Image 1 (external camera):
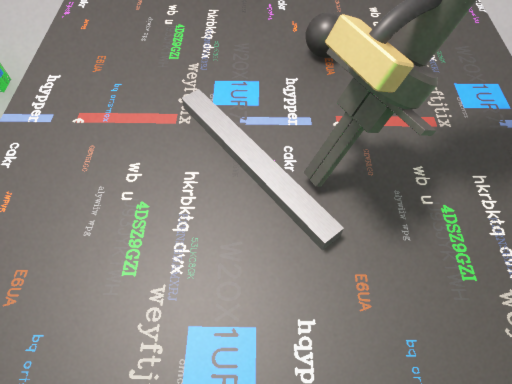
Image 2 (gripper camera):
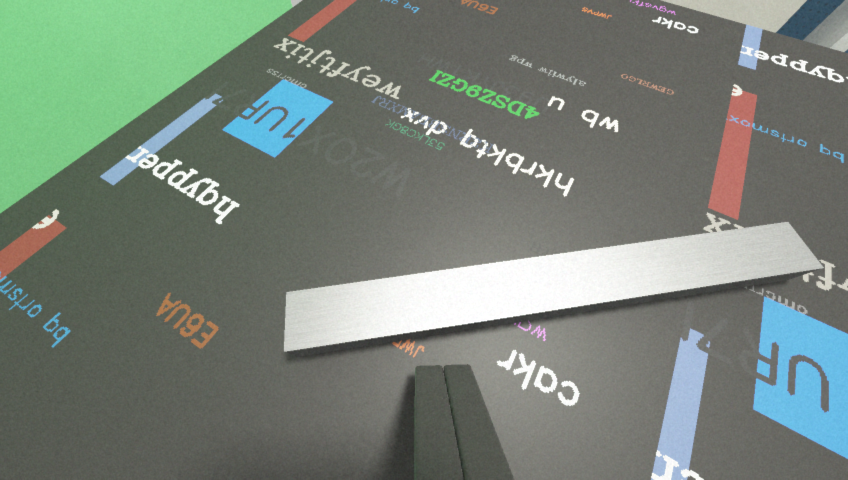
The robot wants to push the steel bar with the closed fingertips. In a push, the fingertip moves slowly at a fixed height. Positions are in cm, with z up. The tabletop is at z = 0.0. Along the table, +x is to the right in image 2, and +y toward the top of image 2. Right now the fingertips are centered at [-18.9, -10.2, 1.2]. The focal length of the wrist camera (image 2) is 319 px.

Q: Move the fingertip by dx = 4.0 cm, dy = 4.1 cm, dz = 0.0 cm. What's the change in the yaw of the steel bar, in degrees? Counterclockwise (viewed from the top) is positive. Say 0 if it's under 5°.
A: -8

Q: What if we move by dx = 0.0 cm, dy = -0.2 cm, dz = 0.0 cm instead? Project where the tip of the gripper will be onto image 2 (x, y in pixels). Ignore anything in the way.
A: [443, 382]
